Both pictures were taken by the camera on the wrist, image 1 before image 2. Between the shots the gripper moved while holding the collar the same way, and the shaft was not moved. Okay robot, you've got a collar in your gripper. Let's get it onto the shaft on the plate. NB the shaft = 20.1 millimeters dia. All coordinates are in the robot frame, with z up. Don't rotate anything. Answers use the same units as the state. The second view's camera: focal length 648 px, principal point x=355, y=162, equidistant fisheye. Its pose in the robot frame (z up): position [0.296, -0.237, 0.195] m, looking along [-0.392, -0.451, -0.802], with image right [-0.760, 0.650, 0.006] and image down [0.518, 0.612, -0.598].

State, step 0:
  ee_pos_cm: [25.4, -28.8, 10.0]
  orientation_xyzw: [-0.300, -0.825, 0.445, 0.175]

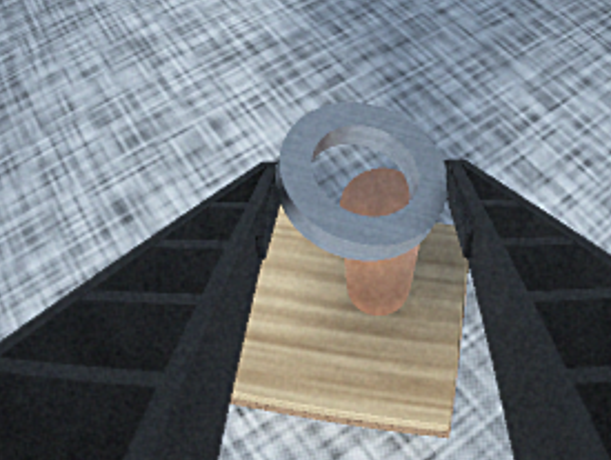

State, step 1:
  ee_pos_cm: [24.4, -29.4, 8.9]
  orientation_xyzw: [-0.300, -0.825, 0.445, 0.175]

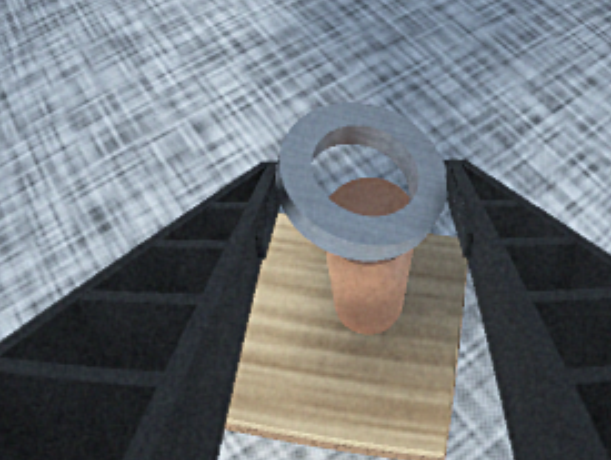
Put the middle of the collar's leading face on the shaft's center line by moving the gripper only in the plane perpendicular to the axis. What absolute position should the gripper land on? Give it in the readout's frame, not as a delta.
[24.4, -29.1, 8.9]

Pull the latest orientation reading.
[-0.300, -0.825, 0.445, 0.175]

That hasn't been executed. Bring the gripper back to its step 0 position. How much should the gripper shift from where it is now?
[1.0, 0.6, 1.1]

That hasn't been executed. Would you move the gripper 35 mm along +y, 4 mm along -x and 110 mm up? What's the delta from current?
[-0.4, 3.5, 11.0]
